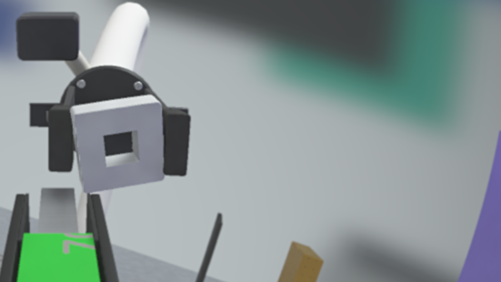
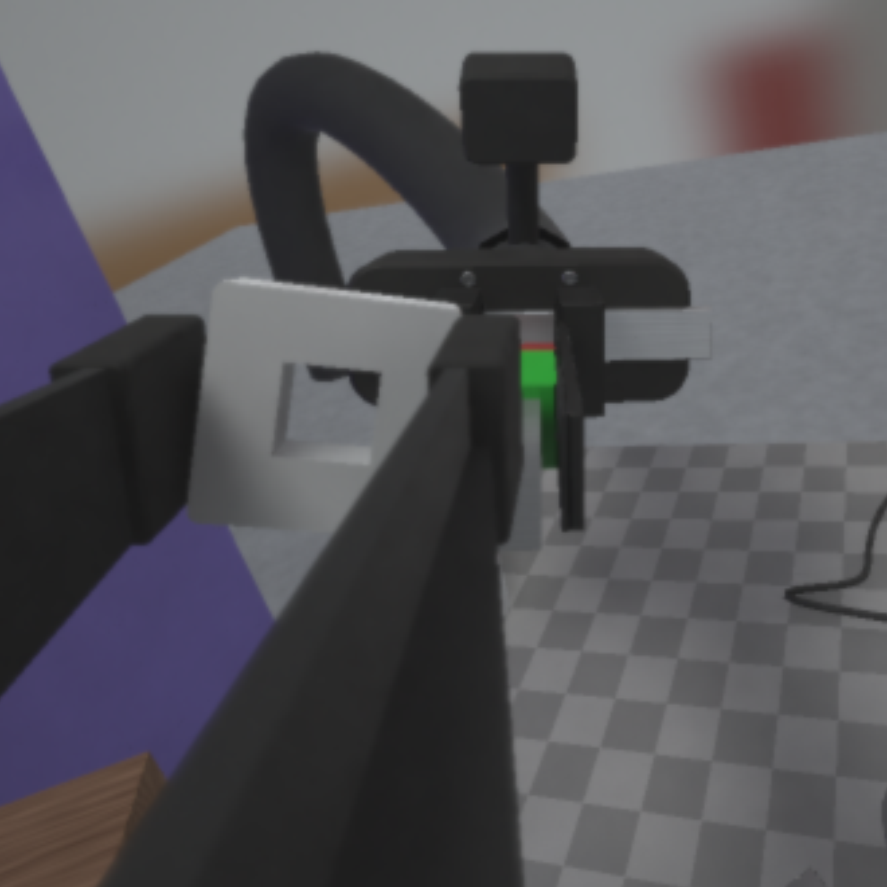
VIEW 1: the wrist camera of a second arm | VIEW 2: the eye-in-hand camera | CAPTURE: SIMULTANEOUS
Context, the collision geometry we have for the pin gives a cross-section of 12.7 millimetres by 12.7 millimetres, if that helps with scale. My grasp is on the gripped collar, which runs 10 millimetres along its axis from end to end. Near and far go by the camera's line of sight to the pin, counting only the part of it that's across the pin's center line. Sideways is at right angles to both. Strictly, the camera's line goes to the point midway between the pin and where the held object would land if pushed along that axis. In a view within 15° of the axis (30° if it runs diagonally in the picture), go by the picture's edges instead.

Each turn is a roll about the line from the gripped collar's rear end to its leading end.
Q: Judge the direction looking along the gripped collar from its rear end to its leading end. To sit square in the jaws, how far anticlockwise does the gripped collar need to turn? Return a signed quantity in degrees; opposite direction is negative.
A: 8
